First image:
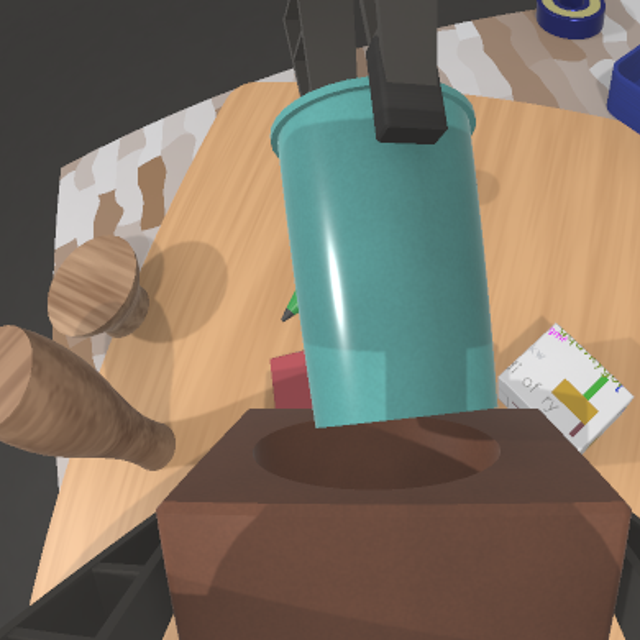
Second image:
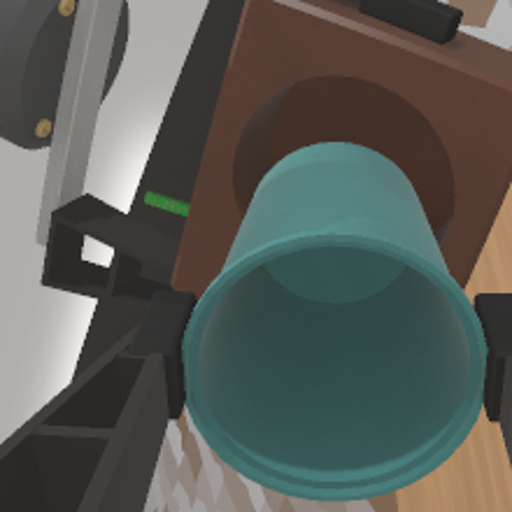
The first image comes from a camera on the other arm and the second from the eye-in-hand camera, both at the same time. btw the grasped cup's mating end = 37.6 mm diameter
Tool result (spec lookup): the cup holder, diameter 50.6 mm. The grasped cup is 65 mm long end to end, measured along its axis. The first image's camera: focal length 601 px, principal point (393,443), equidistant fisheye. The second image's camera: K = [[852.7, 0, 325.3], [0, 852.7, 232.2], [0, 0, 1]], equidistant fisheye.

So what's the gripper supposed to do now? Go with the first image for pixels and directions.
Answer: Tilt the grasped cup's rear end 6 degrees right and 14 degrees toward the camera, pivoting on its tip. Move the grasped cup 6 mm left. Then guide it straight in.
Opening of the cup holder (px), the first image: (376,444)
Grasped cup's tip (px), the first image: (406,417)
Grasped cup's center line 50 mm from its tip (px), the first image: (380,187)
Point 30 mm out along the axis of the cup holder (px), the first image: (375,296)
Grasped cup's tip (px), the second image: (335,226)
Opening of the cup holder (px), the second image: (340,189)
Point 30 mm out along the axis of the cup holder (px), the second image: (297,241)
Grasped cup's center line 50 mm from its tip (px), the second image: (334,333)
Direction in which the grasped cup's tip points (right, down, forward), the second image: [0.01, -0.35, 0.94]
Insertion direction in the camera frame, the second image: [0.28, -0.37, 0.89]
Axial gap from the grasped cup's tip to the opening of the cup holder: 5 mm
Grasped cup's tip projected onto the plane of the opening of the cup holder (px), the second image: (341,218)
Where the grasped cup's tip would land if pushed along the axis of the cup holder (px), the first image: (406,441)
